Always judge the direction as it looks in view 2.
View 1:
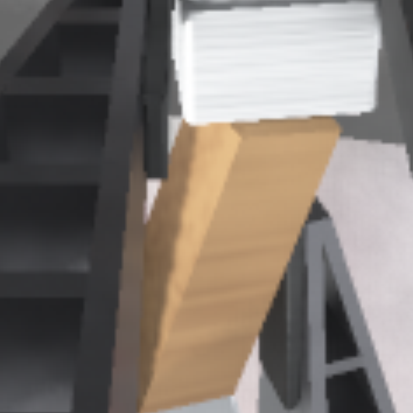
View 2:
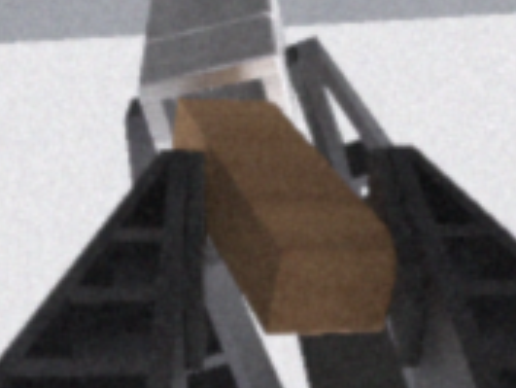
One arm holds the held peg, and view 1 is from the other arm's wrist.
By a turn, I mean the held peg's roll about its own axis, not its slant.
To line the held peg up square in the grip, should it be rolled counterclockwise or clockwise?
Counterclockwise

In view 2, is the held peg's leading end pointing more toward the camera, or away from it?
Away
